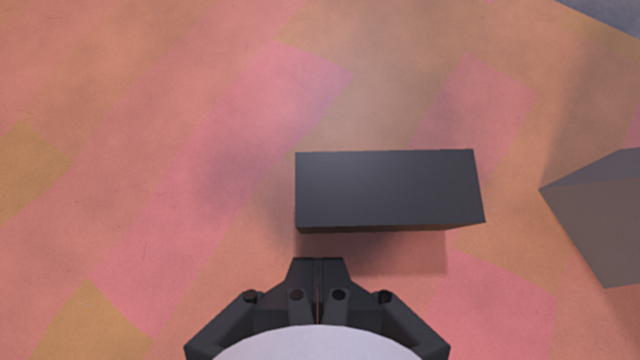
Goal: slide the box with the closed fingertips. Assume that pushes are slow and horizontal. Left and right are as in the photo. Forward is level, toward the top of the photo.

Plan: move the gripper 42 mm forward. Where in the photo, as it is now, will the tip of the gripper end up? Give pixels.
[317, 172]

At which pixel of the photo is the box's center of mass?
[378, 195]

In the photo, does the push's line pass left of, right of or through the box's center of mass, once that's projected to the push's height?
Left of it

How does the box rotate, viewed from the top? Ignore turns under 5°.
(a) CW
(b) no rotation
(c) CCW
a
